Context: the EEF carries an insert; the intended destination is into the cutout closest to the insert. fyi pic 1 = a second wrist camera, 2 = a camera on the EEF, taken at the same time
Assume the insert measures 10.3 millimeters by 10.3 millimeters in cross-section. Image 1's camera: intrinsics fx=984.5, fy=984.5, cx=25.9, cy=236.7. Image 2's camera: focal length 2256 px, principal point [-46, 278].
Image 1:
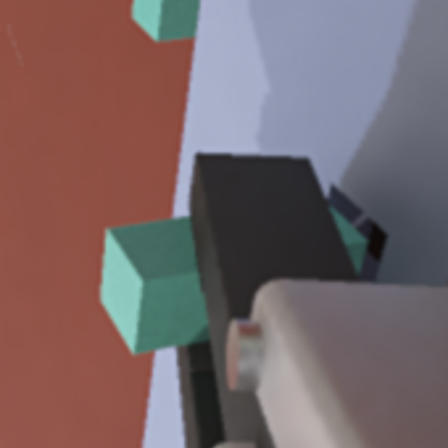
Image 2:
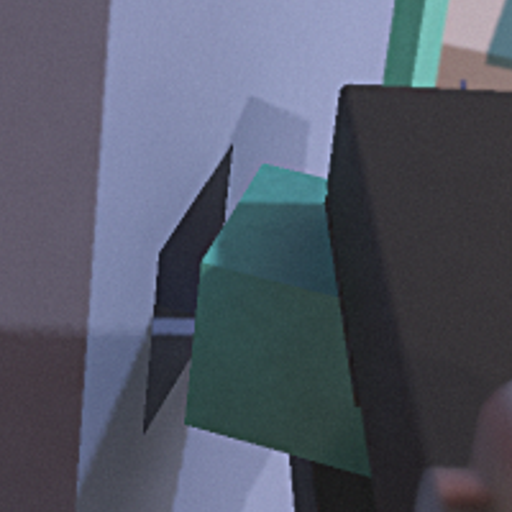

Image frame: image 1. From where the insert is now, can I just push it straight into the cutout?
Yes. It's lined up and straight, so slide it straight in.
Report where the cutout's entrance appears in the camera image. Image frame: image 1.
[348, 248]
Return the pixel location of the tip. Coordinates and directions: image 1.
[333, 253]
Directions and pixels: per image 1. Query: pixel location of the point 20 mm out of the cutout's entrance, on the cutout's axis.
[197, 276]
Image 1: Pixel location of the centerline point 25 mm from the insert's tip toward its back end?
[140, 287]
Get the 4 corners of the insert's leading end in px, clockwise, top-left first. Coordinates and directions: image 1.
[319, 194], [367, 241], [348, 312], [303, 263]
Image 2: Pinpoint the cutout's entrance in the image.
[188, 288]
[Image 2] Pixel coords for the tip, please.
[223, 292]
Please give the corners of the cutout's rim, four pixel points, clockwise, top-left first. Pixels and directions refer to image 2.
[233, 142], [214, 319], [142, 437], [158, 252]
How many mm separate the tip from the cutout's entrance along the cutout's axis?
1.9 mm
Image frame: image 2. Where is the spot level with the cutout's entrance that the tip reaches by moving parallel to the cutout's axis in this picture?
[188, 283]
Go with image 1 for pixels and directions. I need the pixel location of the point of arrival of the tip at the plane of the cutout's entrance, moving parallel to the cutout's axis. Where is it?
[347, 250]
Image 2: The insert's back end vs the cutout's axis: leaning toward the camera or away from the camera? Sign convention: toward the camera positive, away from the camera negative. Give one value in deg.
-1
